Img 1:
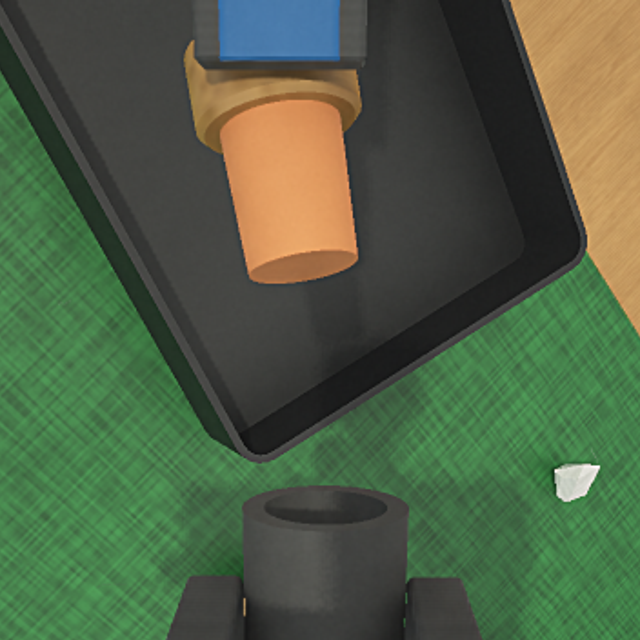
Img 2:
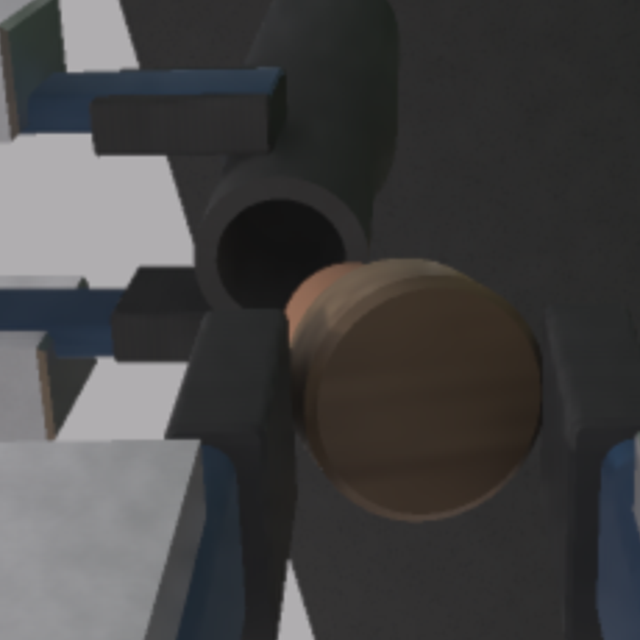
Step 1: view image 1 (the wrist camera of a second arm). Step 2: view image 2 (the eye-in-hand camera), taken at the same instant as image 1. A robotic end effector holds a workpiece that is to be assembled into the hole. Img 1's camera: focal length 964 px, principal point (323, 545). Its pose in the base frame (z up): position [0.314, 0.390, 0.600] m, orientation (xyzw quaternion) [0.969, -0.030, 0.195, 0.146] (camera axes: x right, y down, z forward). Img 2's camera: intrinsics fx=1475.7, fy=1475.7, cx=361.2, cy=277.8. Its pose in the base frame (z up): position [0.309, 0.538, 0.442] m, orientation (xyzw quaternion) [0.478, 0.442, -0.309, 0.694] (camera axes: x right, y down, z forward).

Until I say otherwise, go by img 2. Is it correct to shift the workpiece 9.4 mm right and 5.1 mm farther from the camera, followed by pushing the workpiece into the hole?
Not yet. That move goes the wrong way. Swing the workpiece's back end 14° left and 13° farther from the camera, pivoting on its tip. Shift the workpiece 9.4 mm left and 5.1 mm farther from the camera. Then slide it straight in.

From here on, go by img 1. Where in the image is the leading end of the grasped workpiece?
(303, 267)

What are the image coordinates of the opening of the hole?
(325, 506)

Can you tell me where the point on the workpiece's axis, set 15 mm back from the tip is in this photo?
(285, 159)

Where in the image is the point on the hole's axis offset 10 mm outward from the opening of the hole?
(326, 435)

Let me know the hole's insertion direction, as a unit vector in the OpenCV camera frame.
[-0.01, 0.95, 0.31]

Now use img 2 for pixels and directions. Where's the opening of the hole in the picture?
(281, 261)

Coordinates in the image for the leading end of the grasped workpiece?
(349, 331)

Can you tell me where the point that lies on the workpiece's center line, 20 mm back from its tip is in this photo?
(398, 374)

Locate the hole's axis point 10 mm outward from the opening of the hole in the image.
(275, 289)

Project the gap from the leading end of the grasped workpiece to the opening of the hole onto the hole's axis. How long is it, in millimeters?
31.5 mm

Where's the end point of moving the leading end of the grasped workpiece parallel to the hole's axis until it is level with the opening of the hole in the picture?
(357, 235)

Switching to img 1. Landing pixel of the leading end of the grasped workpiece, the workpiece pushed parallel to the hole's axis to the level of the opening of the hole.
(303, 487)

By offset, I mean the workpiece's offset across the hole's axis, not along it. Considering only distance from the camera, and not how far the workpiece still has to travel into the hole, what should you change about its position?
Move it closer to the camera

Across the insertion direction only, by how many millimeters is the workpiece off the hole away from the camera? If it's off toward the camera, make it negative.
+10.2 mm

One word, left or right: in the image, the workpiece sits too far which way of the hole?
left

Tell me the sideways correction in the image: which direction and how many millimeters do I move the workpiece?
Right, 3.2 mm
